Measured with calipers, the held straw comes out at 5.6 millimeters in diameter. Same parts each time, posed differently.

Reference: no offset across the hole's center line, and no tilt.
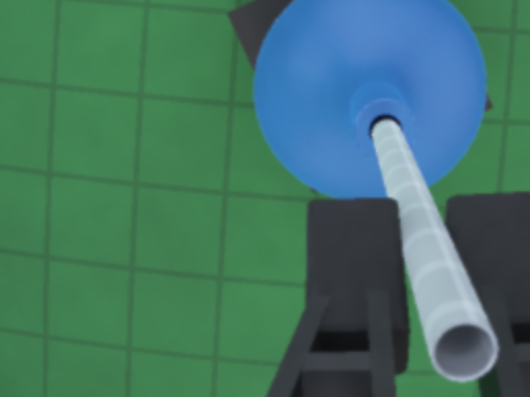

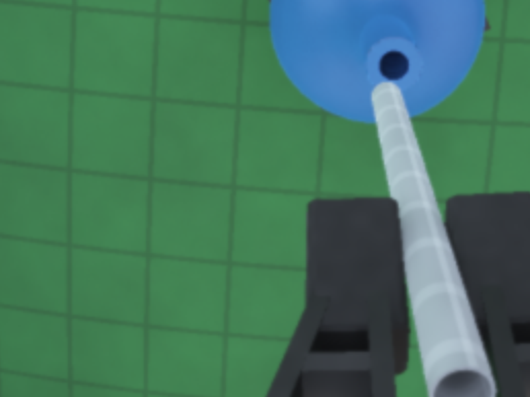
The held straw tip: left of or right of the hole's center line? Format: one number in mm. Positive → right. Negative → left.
-3
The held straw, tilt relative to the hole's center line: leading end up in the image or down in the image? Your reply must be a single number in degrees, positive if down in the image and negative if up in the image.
0
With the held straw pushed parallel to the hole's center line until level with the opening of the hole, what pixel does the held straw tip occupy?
[379, 67]

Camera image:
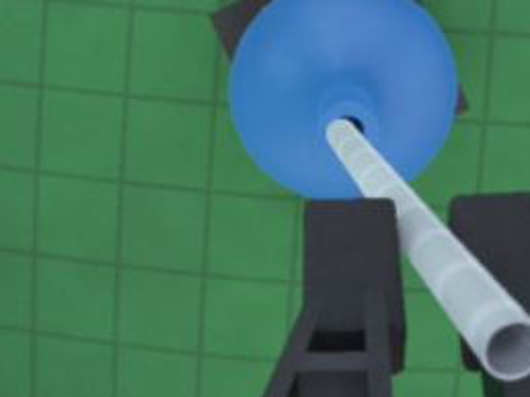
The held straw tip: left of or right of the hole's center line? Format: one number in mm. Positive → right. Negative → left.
-2
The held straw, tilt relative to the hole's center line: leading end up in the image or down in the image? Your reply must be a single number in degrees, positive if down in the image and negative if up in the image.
0
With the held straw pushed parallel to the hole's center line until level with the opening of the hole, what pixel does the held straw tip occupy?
[340, 124]
